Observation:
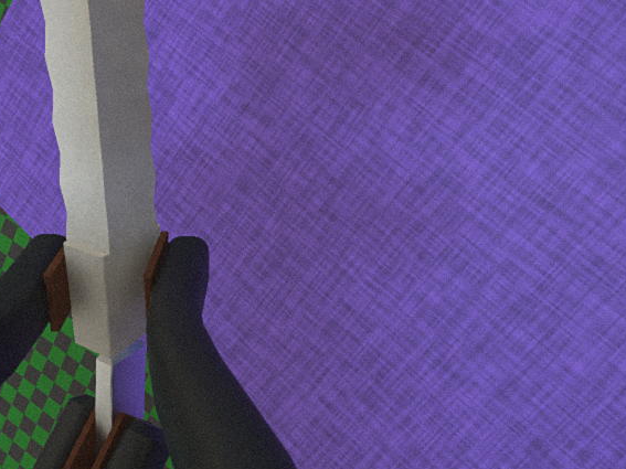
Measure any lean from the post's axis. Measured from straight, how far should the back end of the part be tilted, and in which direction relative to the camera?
5°, away from the camera

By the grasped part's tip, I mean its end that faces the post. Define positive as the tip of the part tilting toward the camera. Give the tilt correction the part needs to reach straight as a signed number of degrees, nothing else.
5

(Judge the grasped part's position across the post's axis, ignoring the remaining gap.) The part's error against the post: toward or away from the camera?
Toward

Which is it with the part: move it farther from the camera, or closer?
Move it farther from the camera, 1.6 mm.

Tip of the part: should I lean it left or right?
Left.

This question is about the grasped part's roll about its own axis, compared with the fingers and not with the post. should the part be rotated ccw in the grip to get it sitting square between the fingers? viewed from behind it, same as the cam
yes

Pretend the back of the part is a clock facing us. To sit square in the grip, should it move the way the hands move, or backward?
It should move backward, 31°.
